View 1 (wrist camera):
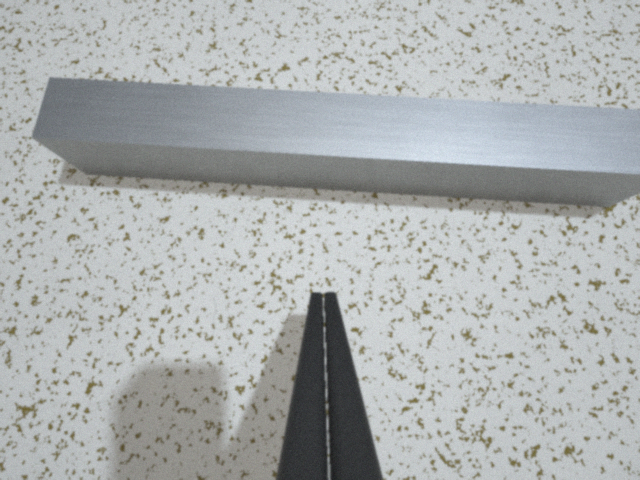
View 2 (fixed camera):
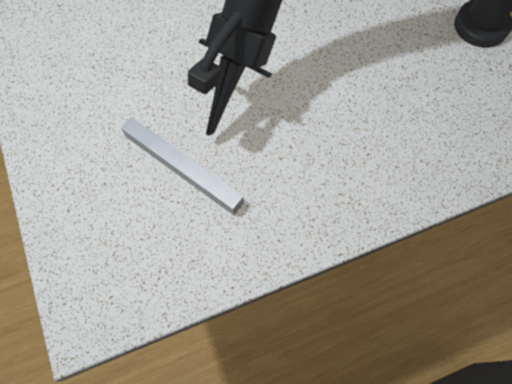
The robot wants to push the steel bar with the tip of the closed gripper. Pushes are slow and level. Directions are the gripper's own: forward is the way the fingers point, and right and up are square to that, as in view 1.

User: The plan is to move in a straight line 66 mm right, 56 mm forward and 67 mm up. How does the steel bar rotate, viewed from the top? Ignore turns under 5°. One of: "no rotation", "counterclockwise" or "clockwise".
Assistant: counterclockwise
